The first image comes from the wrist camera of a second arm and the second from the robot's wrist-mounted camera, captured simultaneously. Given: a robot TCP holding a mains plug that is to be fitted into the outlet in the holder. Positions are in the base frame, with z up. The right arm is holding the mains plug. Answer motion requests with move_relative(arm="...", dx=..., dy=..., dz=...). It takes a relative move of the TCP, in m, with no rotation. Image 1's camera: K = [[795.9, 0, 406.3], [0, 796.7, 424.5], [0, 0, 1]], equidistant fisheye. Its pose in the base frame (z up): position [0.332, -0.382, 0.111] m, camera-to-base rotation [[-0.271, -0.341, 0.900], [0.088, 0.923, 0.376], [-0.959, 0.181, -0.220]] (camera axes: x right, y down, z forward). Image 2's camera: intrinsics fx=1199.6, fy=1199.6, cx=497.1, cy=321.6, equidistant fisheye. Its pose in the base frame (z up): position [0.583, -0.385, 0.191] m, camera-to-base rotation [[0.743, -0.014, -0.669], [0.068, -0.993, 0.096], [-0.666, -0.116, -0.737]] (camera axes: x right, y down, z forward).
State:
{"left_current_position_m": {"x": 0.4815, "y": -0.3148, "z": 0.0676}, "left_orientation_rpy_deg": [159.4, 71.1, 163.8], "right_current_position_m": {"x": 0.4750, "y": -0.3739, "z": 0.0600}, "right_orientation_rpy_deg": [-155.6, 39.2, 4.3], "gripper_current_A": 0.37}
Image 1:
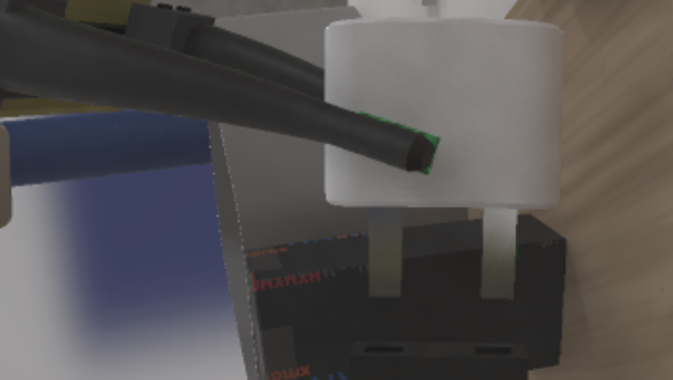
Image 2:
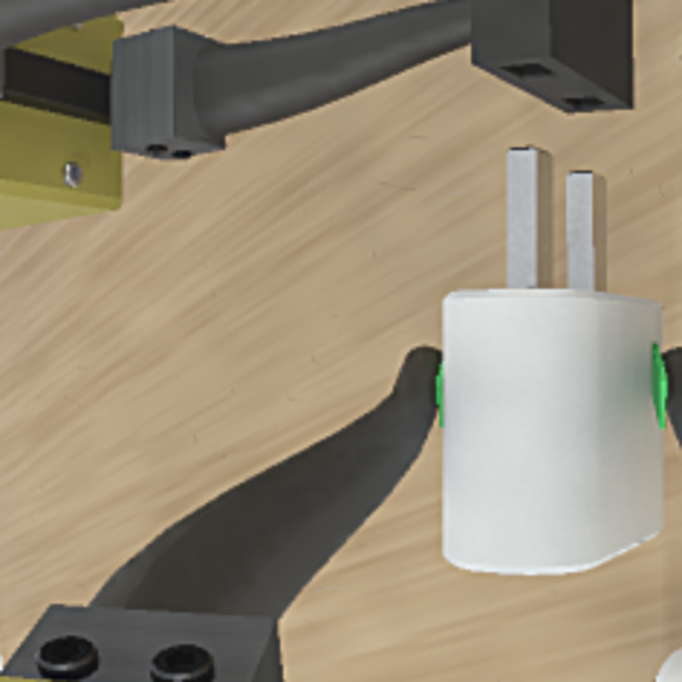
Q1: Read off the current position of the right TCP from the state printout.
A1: {"x": 0.4750, "y": -0.3739, "z": 0.0600}
